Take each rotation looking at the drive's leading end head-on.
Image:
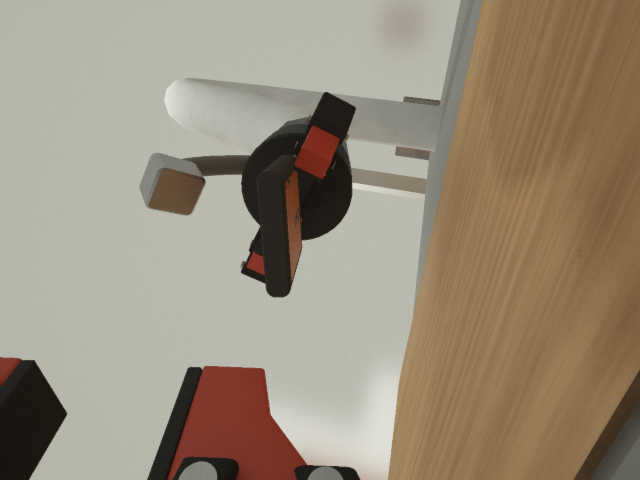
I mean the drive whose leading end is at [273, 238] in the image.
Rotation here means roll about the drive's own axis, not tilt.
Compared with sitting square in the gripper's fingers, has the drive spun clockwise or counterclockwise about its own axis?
counterclockwise

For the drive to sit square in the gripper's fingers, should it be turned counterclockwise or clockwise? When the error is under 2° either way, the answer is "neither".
clockwise
